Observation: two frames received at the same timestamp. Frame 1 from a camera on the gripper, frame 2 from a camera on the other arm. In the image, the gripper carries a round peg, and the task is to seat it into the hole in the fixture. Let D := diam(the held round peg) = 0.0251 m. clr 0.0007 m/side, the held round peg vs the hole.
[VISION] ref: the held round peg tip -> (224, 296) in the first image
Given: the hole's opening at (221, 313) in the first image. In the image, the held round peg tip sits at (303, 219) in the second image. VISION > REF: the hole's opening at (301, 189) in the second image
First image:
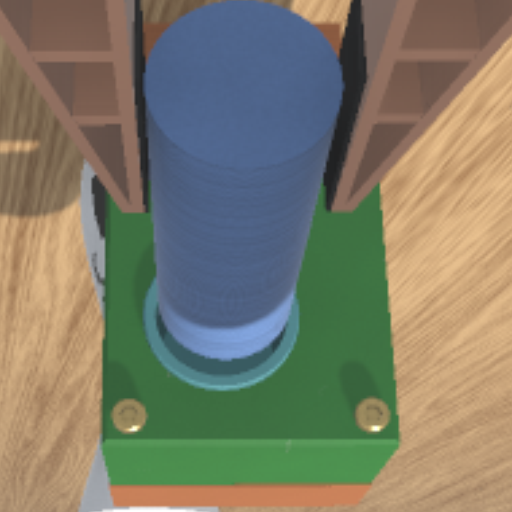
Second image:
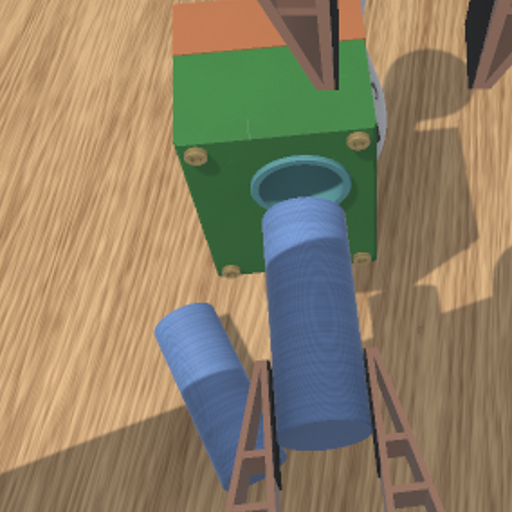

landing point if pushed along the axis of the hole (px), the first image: (221, 322)
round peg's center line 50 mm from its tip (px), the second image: (319, 376)
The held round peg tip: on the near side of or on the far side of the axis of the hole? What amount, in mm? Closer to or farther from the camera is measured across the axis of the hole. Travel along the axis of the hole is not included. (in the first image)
near side, 2 mm
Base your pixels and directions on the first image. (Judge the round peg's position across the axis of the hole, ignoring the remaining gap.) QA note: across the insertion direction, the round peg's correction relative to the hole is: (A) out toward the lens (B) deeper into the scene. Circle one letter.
B
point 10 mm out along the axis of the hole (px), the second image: (303, 216)
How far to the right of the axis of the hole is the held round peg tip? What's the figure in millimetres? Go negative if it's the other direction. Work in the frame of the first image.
0
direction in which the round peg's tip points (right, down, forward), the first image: [0.00, 0.33, 0.94]
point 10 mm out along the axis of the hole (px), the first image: (223, 292)
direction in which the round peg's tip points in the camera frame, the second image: [-0.12, -0.85, 0.51]
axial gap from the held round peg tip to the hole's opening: 12 mm
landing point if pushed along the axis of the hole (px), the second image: (300, 185)
